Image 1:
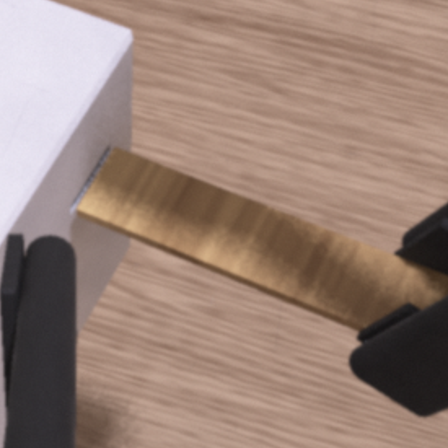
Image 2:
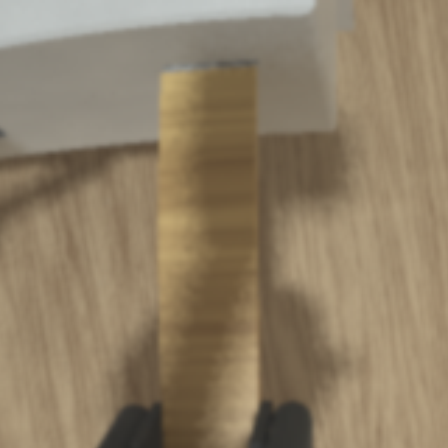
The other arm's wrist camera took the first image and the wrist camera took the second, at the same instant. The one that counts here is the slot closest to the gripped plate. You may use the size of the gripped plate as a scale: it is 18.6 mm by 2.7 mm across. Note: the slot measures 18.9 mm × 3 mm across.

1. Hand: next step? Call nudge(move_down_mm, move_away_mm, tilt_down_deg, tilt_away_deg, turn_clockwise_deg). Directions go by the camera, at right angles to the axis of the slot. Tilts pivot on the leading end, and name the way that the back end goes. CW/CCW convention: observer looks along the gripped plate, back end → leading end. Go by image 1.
nudge(-0.1, 0.1, 0, 0, 0)
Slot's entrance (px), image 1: (90, 178)
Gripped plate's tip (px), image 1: (95, 180)
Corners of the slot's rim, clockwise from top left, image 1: (110, 142), (110, 151), (71, 214), (70, 206)
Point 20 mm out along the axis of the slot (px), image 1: (173, 211)
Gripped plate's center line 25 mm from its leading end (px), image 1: (199, 222)
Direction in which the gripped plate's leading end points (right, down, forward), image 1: [-0.89, -0.39, 0.24]
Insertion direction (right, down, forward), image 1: [-0.89, -0.39, 0.24]
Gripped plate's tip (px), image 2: (209, 71)
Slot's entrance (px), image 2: (210, 65)
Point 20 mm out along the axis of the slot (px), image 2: (208, 162)
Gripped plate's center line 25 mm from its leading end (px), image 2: (207, 194)
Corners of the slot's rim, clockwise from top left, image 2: (160, 66), (257, 59), (259, 64), (164, 71)
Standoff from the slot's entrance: 1.3 mm
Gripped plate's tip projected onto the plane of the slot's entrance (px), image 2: (209, 65)
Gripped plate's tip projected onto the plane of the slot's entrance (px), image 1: (90, 178)
